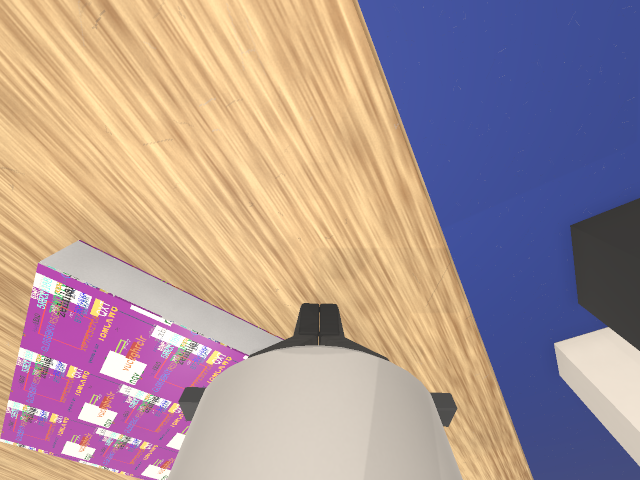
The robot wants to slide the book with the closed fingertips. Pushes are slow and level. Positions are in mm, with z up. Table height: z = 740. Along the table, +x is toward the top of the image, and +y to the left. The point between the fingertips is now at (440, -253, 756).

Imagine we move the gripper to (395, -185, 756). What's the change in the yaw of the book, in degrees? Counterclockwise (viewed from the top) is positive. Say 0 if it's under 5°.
0

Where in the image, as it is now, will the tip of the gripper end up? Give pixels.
(208, 365)

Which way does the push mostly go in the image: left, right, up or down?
left

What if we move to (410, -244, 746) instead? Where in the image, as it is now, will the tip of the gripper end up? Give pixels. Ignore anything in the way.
(305, 336)

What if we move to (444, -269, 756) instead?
(350, 306)

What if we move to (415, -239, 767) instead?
(292, 361)

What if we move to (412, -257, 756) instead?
(326, 348)
